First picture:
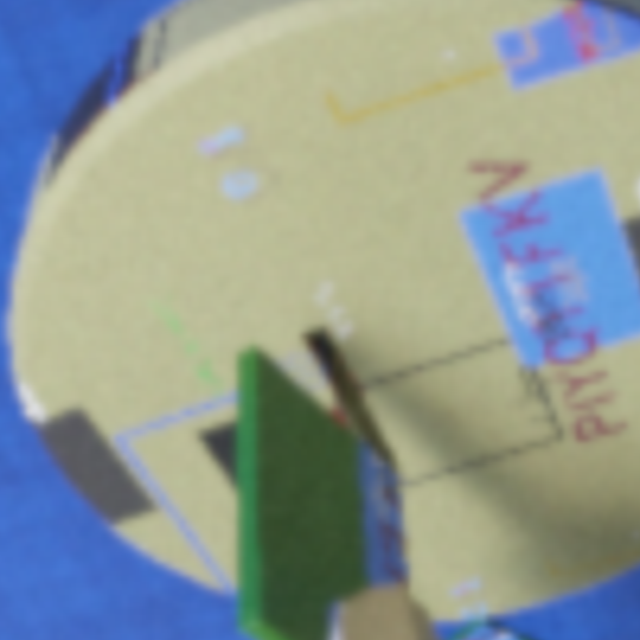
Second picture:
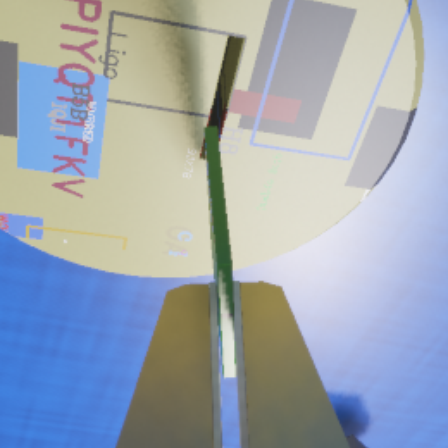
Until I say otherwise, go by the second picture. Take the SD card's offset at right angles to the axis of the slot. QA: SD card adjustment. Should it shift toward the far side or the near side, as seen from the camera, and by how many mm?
Near side, 9.4 mm

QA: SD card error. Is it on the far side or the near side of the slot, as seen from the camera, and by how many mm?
Far side, 9.4 mm

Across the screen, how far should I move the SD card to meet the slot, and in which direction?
2.0 mm to the right

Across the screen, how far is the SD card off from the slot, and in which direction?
2.0 mm to the left

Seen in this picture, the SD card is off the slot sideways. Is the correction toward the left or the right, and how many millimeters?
Toward the right, 2.0 mm

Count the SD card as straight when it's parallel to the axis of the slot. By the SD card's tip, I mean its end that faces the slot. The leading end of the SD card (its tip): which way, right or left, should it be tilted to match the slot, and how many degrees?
Right, 2°

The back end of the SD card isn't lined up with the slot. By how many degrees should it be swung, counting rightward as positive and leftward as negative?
-2°

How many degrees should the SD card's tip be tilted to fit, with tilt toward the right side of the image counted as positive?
2°

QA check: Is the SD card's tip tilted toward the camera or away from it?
The tip is tilted 3° away from the camera.

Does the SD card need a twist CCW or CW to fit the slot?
It needs a 13° twist CW.
